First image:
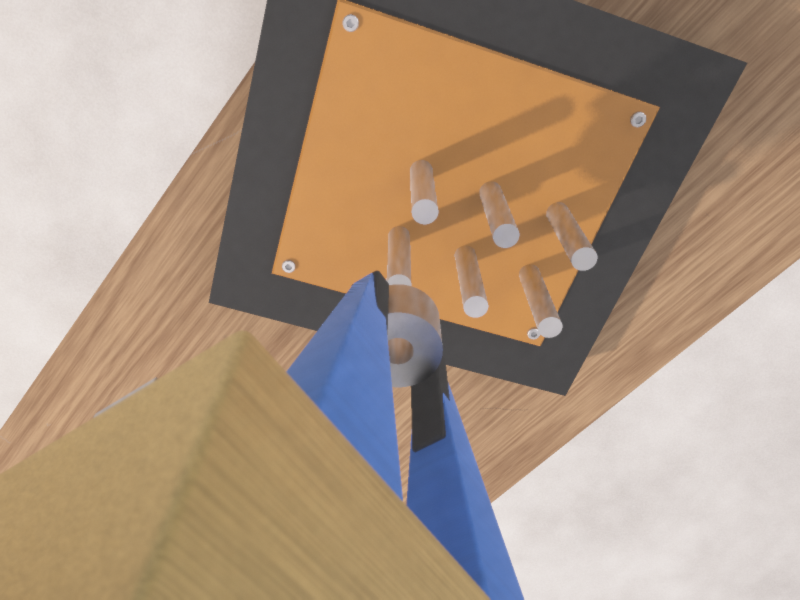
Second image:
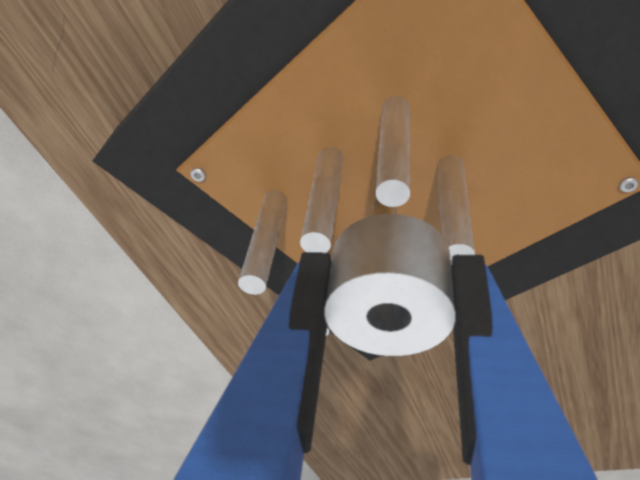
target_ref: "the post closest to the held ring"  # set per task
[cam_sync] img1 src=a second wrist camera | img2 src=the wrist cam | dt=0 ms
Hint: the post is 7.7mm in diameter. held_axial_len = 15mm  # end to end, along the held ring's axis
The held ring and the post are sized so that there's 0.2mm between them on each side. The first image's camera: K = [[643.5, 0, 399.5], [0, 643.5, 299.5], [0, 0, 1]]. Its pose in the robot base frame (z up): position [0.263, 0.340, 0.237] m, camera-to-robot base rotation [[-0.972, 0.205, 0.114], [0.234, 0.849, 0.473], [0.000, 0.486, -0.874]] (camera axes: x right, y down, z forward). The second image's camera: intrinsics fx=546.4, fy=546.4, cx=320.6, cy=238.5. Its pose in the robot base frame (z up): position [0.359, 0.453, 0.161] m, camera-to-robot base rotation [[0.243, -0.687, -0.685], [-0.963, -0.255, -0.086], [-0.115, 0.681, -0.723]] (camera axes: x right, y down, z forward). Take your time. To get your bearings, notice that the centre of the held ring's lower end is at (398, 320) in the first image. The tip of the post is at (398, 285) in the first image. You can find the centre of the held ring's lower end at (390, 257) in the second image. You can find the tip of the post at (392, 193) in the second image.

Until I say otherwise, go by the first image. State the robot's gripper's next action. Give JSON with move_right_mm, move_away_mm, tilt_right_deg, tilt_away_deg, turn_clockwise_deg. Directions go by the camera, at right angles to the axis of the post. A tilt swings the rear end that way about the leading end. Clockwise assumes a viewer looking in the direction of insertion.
{"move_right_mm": 0.2, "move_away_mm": -0.1, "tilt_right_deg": 0, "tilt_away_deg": 0, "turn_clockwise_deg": 0}
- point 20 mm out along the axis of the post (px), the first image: (398, 318)
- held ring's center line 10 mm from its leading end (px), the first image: (398, 339)
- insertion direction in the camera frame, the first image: [0.00, -0.49, 0.87]
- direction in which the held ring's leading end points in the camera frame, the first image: [0.00, -0.49, 0.87]
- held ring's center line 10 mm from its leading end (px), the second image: (389, 294)
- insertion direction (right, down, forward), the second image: [0.12, -0.68, 0.72]
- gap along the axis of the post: 0.0207 m
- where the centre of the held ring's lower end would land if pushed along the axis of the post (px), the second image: (392, 192)
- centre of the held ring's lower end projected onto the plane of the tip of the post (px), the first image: (398, 285)
